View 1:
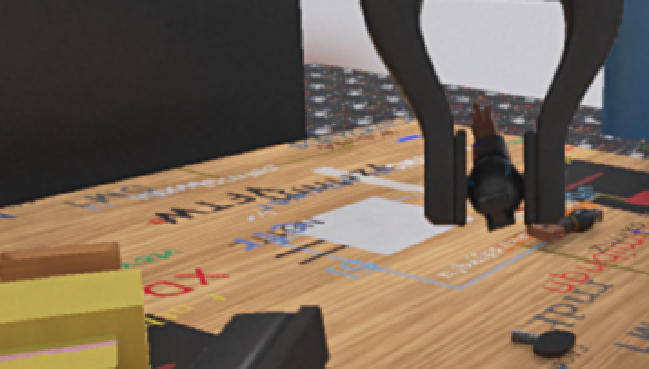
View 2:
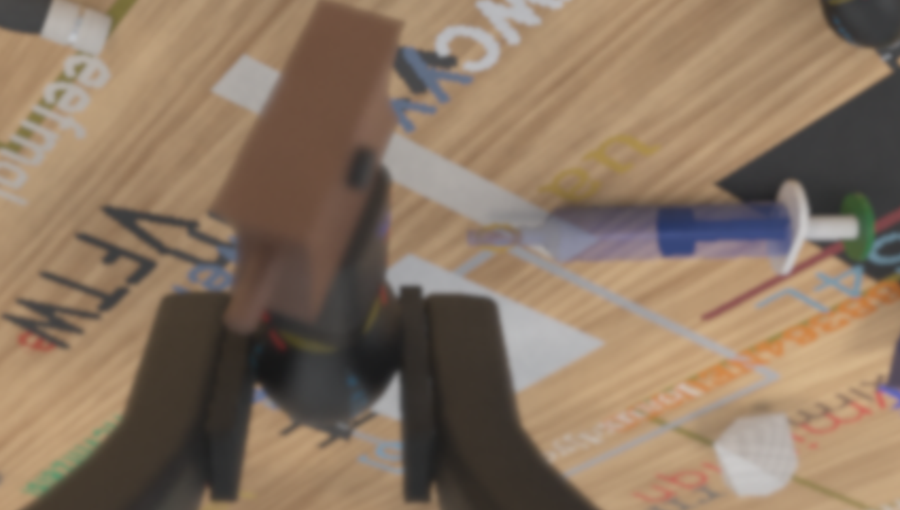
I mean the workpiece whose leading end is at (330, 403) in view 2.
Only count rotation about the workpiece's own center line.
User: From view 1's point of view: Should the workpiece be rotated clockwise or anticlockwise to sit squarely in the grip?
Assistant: clockwise
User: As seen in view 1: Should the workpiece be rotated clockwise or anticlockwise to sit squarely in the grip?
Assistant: clockwise
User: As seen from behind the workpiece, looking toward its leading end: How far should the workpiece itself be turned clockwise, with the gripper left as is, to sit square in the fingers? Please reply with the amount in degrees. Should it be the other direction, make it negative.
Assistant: -19
